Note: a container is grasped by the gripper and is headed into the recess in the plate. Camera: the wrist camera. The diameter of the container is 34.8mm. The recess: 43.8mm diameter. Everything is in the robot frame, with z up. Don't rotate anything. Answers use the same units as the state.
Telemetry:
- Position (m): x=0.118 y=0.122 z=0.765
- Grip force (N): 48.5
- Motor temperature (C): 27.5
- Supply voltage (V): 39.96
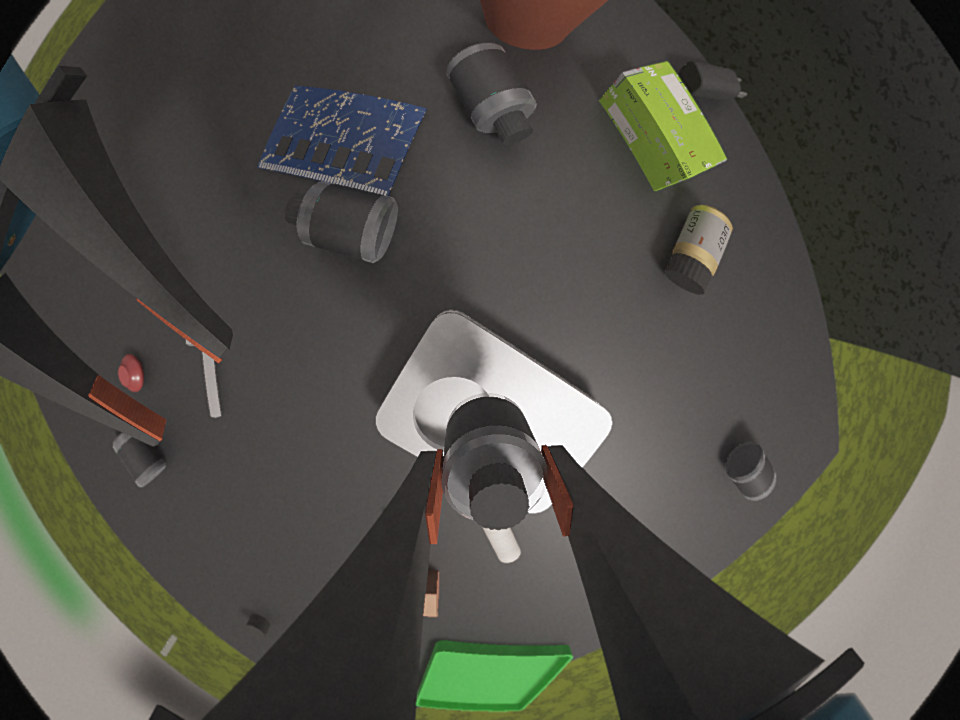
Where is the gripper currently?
x=0.118 y=0.122 z=0.765

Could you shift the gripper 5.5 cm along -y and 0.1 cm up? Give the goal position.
x=0.118 y=0.067 z=0.766
